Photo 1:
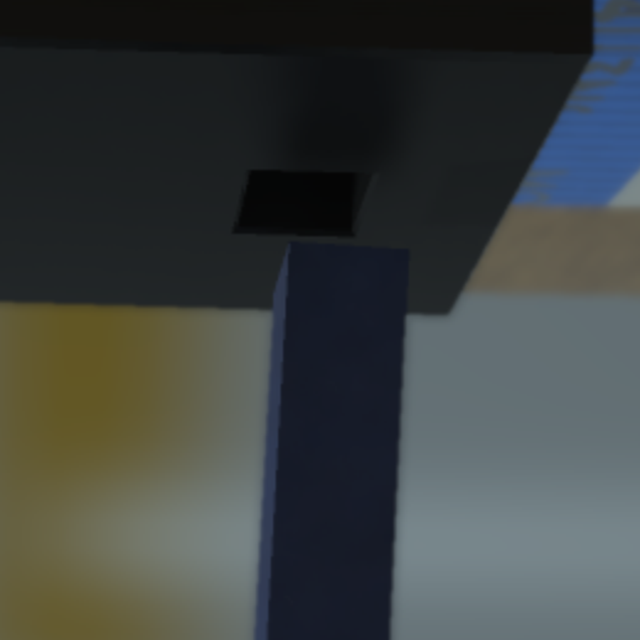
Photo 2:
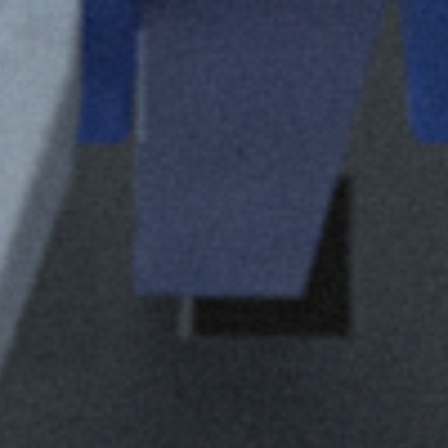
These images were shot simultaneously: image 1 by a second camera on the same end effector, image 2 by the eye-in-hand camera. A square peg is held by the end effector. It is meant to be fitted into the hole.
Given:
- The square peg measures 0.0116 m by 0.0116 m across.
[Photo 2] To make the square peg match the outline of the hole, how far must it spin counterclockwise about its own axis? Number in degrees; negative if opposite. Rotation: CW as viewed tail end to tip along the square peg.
0.0
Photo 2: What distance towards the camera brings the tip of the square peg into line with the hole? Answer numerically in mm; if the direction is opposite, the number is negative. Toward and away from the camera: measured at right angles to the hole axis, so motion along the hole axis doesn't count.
1
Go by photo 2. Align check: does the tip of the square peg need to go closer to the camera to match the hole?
yes
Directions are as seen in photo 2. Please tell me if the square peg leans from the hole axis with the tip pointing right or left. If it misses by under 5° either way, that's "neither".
neither
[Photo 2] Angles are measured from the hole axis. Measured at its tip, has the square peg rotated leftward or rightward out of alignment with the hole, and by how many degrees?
Leftward, 2.3°
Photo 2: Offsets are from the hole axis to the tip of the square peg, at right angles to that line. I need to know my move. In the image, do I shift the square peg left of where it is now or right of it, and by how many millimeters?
Right of it, 4 mm
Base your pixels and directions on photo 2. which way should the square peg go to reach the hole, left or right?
right
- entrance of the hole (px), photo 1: (303, 204)
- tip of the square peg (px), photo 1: (339, 272)
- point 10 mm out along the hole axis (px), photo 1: (301, 300)
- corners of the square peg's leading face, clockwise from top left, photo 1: (289, 241), (409, 249), (385, 302), (273, 294)
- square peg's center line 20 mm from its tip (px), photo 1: (328, 466)
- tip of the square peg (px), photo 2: (218, 216)
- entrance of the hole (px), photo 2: (271, 257)
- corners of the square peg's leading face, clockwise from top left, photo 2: (137, 137), (299, 141), (300, 296), (134, 293)
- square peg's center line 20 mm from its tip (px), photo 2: (231, 130)
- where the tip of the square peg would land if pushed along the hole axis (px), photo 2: (218, 240)
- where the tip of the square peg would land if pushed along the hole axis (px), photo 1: (339, 211)
